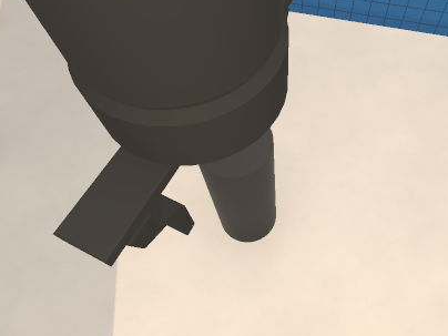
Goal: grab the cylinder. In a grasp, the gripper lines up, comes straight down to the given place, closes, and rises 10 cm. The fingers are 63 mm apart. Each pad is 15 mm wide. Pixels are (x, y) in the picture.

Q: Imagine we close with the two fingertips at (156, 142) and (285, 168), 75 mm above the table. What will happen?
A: It's held firmly, and lifts cleanly.
